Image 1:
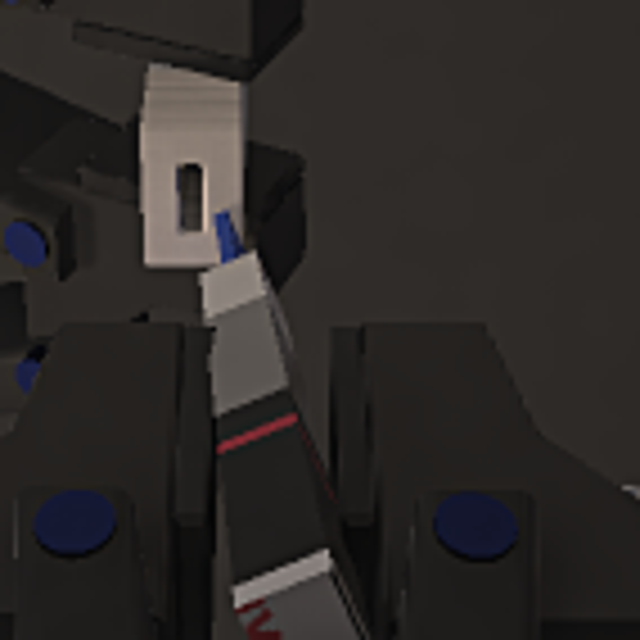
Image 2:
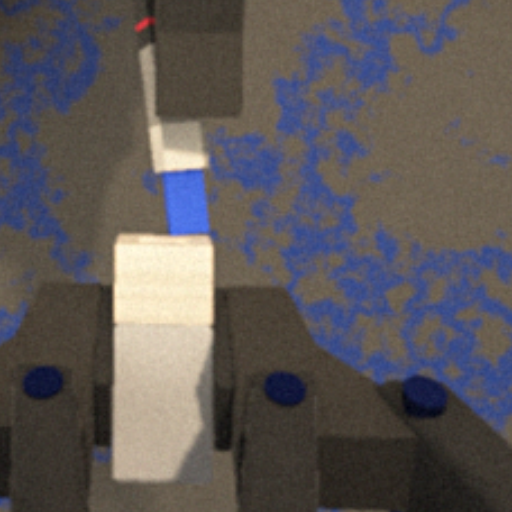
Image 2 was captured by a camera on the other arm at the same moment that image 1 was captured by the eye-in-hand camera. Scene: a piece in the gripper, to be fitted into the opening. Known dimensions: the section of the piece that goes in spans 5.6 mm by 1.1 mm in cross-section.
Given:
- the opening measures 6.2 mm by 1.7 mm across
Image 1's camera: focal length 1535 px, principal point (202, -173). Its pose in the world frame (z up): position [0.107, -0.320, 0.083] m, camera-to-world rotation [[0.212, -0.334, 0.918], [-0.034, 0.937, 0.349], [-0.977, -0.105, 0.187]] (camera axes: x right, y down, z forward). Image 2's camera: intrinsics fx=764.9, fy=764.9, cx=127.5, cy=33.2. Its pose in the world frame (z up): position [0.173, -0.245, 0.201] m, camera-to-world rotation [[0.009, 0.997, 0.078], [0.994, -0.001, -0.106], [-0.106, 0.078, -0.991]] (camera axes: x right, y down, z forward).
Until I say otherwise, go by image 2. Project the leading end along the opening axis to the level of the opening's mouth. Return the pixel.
(188, 236)
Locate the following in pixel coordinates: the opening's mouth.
(163, 240)
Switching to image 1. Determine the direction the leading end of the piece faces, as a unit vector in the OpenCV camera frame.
[-0.08, -0.24, 0.97]
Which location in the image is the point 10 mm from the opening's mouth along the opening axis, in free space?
(186, 279)
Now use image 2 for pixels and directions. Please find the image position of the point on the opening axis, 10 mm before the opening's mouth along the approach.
(164, 163)
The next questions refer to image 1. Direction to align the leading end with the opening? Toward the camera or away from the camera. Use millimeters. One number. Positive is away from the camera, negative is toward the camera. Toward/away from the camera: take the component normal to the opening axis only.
-3.2
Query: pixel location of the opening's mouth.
(191, 200)
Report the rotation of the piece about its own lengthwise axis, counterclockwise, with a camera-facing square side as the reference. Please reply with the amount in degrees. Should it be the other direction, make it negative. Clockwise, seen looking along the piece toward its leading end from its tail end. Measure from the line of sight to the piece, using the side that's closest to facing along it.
12
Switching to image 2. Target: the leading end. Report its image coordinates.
(188, 233)
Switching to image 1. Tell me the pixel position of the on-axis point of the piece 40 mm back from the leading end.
(304, 610)
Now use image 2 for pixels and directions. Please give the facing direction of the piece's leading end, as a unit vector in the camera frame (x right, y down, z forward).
[0.09, 0.97, -0.22]
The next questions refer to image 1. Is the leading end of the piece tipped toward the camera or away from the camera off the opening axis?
away
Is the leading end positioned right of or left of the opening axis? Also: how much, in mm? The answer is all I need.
right, 3.4 mm
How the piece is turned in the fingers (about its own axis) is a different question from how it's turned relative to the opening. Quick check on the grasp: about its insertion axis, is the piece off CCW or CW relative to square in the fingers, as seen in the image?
CCW
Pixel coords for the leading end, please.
(232, 239)
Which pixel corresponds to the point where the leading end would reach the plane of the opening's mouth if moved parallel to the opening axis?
(232, 236)
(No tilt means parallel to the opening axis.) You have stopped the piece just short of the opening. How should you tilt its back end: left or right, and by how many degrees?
Left, 6°
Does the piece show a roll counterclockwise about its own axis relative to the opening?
yes
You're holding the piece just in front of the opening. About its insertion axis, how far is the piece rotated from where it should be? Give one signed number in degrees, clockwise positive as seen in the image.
-21°
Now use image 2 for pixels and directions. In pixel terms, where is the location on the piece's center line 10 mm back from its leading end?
(180, 159)
